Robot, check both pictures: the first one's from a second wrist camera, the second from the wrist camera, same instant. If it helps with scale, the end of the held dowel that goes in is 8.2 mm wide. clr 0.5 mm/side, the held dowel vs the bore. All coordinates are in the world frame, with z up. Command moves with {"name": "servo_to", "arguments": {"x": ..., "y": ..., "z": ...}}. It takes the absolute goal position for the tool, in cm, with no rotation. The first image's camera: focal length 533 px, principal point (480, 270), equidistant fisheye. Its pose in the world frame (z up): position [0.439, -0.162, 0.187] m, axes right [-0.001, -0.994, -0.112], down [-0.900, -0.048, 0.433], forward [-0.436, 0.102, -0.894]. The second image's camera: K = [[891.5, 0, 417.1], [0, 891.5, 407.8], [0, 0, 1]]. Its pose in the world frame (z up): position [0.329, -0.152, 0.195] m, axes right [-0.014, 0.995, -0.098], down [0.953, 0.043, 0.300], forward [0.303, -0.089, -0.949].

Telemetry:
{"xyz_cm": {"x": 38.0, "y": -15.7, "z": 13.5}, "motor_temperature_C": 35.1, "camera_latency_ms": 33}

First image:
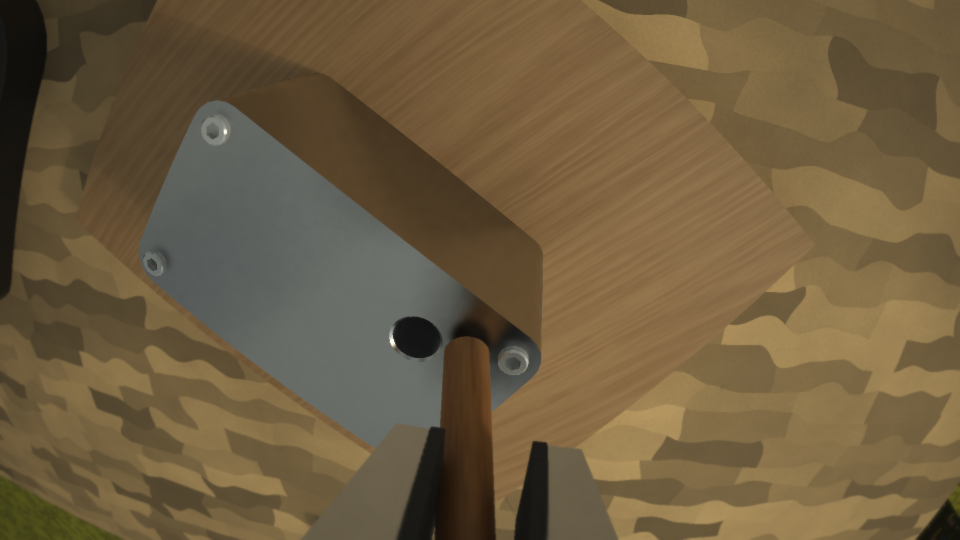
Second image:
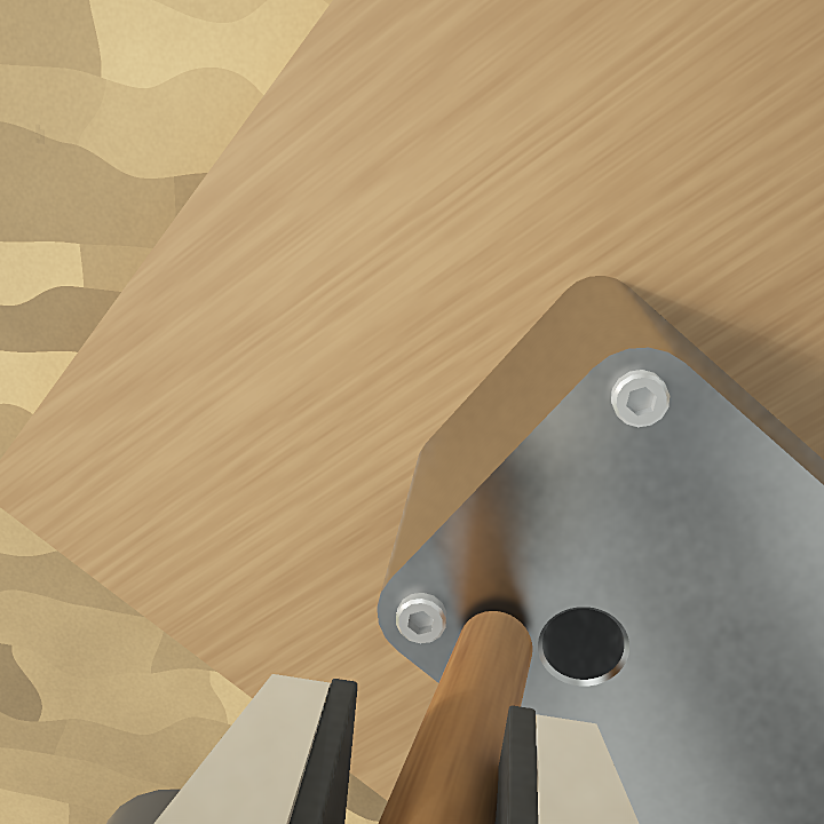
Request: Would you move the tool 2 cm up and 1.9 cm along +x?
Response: {"name": "servo_to", "arguments": {"x": 39.9, "y": -15.7, "z": 15.5}}
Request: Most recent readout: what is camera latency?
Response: 33 ms
